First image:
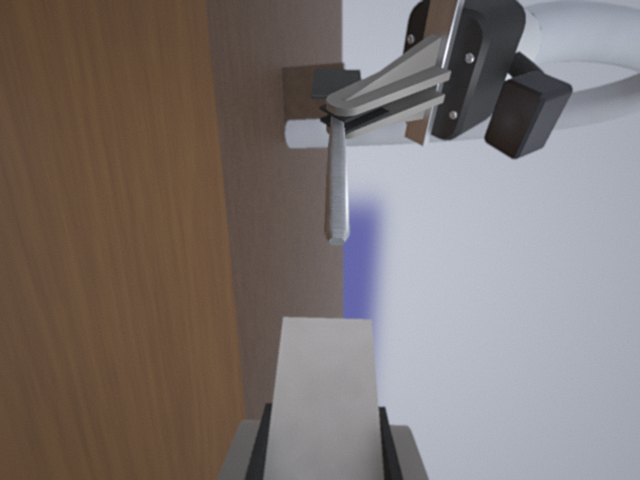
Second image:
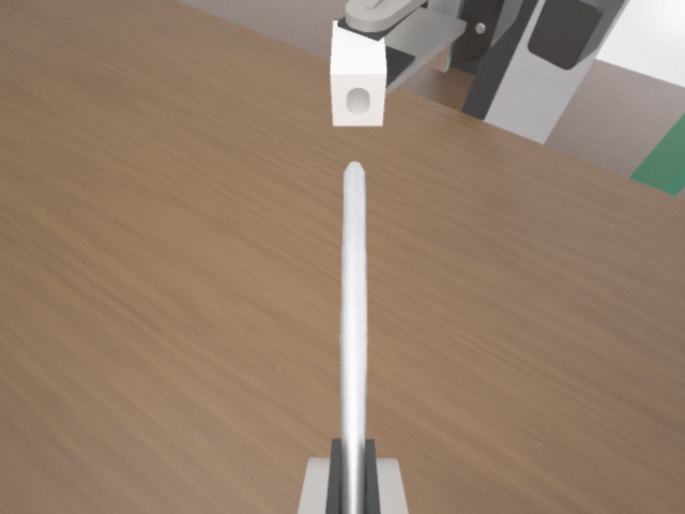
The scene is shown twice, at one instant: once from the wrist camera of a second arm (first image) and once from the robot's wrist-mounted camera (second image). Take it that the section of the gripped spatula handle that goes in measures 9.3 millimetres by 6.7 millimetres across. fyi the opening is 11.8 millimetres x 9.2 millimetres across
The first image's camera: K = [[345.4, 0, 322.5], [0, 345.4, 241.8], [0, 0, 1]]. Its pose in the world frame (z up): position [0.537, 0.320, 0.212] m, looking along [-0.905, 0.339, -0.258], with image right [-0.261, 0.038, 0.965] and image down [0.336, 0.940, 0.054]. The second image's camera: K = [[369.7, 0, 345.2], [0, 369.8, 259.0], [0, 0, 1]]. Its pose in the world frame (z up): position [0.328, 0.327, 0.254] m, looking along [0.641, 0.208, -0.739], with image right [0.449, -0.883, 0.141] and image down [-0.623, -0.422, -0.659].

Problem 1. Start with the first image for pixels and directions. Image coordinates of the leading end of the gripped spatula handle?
(336, 241)
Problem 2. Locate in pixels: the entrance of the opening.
(326, 337)
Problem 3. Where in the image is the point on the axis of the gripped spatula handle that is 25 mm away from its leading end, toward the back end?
(336, 196)
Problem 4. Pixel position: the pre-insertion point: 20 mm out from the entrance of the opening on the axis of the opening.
(328, 279)
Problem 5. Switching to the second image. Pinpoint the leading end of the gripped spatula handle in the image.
(354, 167)
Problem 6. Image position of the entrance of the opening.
(358, 101)
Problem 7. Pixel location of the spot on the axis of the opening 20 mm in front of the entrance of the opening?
(358, 137)
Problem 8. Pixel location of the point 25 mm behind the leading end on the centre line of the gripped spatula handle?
(354, 230)
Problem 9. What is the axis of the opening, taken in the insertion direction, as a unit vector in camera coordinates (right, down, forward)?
[0.01, -0.86, 0.51]
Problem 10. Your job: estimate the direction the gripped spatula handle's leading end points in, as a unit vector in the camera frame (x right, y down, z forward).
[0.02, -0.86, 0.52]
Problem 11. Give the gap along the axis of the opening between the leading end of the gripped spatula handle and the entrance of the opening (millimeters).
38 mm
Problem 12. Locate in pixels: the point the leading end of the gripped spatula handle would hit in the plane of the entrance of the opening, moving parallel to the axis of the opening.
(354, 95)
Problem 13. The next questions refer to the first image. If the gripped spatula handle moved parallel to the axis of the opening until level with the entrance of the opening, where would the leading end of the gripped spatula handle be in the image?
(336, 339)
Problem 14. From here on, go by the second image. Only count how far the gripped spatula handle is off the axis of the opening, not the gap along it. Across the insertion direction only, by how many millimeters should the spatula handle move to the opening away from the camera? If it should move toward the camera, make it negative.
+3 mm
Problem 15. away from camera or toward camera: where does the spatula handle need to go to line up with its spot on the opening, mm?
away from camera, 3 mm
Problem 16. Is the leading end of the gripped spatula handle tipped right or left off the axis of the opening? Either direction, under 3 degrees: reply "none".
none
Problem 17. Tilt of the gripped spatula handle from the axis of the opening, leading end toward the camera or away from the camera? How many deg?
away, 0.1 degrees
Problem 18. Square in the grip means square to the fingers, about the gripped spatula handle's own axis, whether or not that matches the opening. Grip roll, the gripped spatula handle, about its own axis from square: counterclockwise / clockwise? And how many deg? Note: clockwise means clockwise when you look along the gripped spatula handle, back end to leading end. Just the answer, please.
0.0 degrees
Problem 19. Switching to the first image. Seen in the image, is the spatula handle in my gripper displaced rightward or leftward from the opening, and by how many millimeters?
Rightward, 3 mm
